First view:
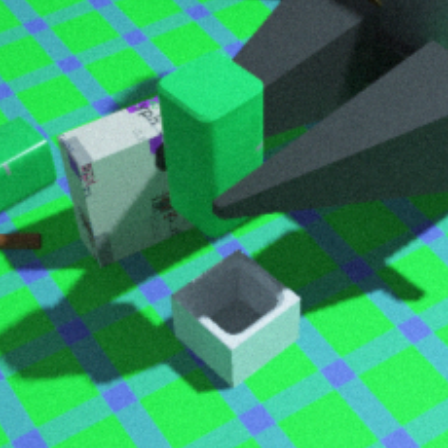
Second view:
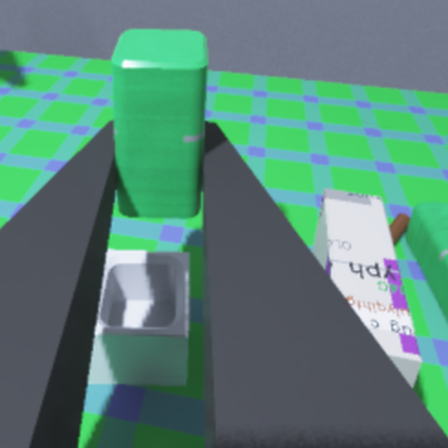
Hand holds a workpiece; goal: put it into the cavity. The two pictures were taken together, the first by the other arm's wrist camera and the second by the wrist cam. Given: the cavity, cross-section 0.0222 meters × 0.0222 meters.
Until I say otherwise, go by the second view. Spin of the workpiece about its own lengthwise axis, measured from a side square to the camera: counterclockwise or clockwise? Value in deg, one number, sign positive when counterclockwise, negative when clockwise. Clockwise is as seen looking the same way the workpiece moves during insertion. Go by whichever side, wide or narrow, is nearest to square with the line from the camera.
-3
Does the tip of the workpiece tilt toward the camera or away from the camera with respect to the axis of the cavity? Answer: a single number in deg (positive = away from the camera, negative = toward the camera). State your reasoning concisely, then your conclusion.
Tip at [160, 192]
30 mm back along its center line: [161, 95]
If it were straight, that would be at [161, 95]
The difference has a component of 0.0 px toward the camera
At about 1.97 px/mm, that's 0.0 / 1.97 = 0.0 mm
Its back end leans asin(0.0 / 30) = 0° that way
So: 0
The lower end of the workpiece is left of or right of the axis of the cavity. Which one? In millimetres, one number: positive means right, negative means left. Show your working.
Tip at [160, 192], cavity at [140, 288]
Gap along the axis ≈ 36.9 mm
Pushed straight in, it lands at [160, 288]
Its miss has a component of 20.0 px right
Scale that way ≈ 3.29 px/mm
Offset = 20.0 / 3.29 = 6.1 mm
So: 6.1
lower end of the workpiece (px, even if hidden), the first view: [217, 205]
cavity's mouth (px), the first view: [235, 296]
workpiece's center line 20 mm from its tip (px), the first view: [213, 153]
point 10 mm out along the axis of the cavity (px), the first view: [234, 276]
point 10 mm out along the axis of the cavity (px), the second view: [139, 264]
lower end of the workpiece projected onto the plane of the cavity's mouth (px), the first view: [222, 285]
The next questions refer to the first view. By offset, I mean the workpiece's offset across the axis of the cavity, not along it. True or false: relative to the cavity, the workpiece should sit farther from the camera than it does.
False
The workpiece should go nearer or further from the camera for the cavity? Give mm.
Nearer, 4.7 mm.
